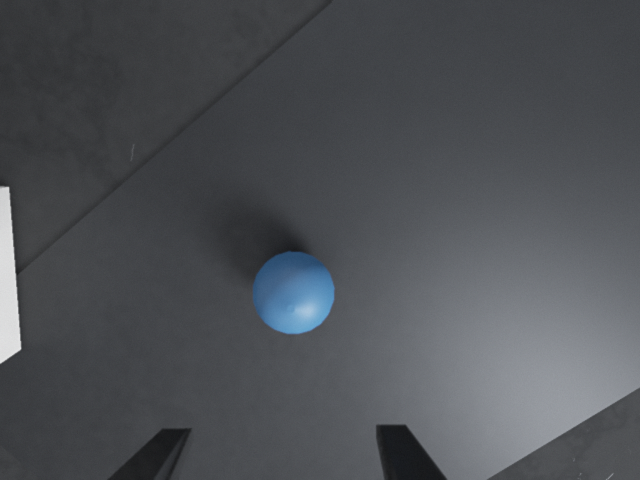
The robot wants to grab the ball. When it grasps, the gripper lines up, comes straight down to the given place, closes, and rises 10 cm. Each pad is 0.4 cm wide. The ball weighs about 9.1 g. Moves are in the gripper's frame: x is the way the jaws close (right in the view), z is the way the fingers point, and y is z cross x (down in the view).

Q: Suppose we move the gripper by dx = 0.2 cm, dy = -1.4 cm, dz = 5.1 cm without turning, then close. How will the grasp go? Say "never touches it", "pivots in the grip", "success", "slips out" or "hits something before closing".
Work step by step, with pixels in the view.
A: Open fingertips: [235, 306] and [361, 304]
Their height above the table: 1.6 cm
Way in: clear.
The fingers overlap it by 1.4 cm from their tips.
Width at the pads: 3.0 cm
Once gripped, the pads press on it about 20° from head-on.
Weight: about 9.1 g
Center of mass: [293, 292], 0.5 cm horizontally from the middle of where it's gripped
The pads can hold that.
Answer: success

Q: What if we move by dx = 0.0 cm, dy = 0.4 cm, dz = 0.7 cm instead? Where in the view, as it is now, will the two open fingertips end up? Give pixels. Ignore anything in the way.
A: [202, 427] and [371, 424]

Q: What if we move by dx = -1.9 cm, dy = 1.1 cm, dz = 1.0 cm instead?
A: [141, 442] and [304, 439]
